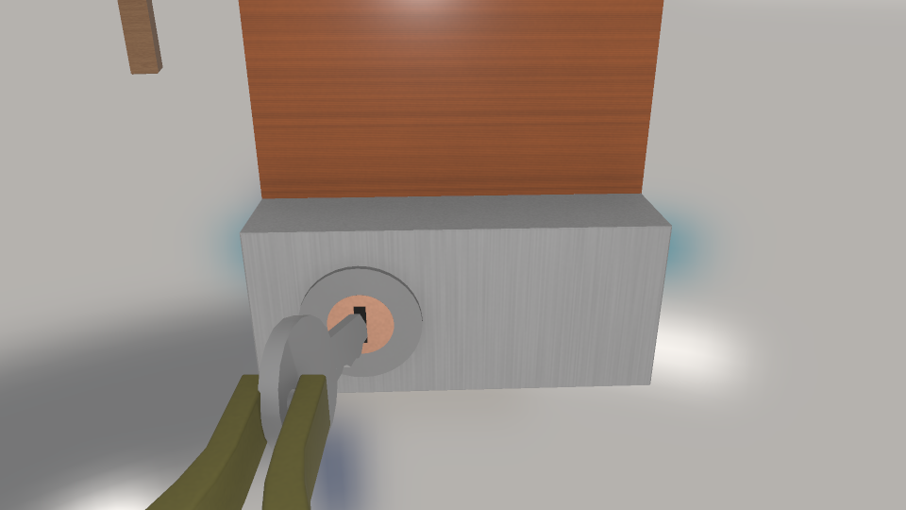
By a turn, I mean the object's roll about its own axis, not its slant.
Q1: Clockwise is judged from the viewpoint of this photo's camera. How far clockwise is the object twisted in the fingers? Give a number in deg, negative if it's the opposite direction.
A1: -5.2
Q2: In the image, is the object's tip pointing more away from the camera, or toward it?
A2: Away
